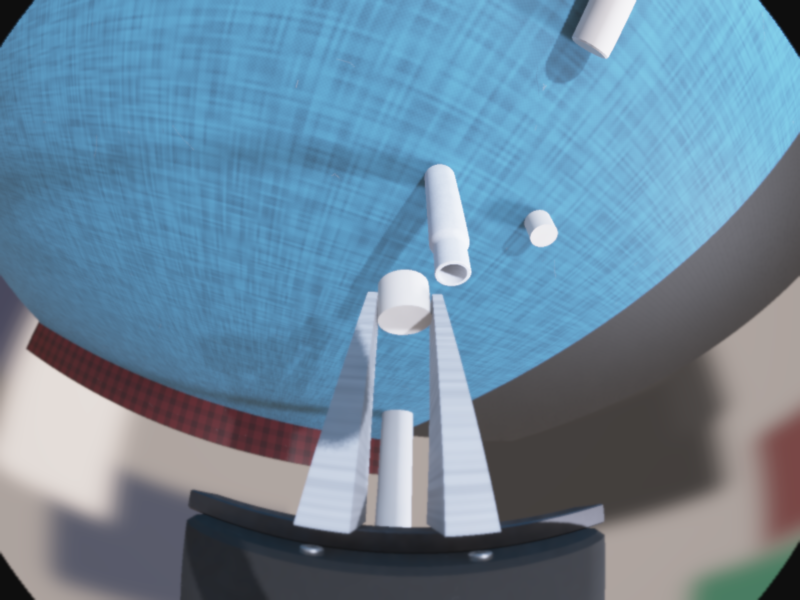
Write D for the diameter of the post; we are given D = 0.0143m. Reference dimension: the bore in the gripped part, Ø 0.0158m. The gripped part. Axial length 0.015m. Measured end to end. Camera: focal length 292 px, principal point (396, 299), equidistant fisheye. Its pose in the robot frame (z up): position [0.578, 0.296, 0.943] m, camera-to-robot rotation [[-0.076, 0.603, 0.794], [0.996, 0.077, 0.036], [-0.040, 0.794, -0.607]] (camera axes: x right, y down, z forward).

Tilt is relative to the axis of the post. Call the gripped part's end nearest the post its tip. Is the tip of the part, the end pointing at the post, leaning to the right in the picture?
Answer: No
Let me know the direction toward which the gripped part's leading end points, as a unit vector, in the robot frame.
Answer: [0.00, -0.08, -1.00]
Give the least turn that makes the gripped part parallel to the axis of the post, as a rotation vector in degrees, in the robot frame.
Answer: [5, 0, 0]
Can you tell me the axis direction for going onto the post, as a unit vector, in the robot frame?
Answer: [0.00, 0.00, -1.00]
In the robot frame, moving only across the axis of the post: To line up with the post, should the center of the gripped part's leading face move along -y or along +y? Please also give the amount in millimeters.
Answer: +y, 19.1 mm
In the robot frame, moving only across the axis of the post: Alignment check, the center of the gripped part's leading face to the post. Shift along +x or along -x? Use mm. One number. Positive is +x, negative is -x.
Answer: -2.9
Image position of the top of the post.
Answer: (452, 274)
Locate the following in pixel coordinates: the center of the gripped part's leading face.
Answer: (402, 286)
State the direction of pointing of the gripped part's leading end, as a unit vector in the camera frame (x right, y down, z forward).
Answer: [-0.04, -0.80, 0.60]
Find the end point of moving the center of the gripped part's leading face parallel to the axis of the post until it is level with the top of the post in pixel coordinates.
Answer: (403, 274)
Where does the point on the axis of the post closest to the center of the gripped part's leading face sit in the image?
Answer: (454, 285)
